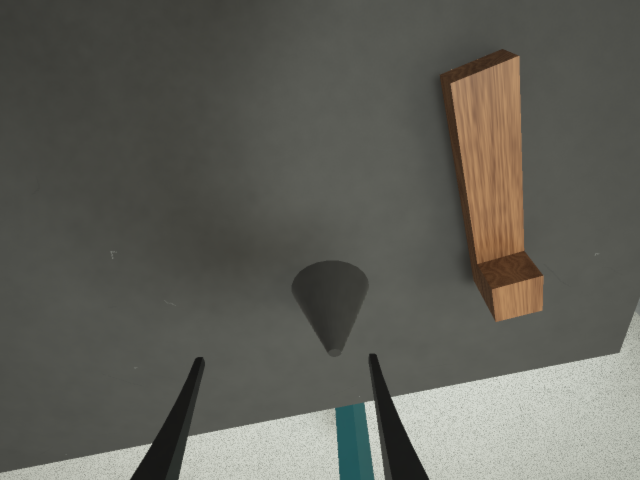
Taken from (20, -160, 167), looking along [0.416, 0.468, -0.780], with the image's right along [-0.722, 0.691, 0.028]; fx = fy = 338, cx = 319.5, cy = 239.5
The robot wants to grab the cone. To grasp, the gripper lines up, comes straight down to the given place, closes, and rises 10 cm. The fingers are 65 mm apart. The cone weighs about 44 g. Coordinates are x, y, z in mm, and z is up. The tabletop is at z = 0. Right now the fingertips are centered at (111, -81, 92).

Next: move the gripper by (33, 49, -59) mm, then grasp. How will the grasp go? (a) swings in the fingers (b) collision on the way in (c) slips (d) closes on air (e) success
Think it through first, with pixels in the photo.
Open fingertips: (262, 327) and (363, 325)
Their height above the table: 32 mm
Way in: clear.
The fingers overlap it by 19 mm from their tips.
Width at the pads: 25 mm
Once gripped, the pads press on it about 25° from head-on.
Weight: about 44 g
Center of mass: (331, 305), 1 mm horizontally from the middle of where it's gripped
The pads can hold that.
Answer: e
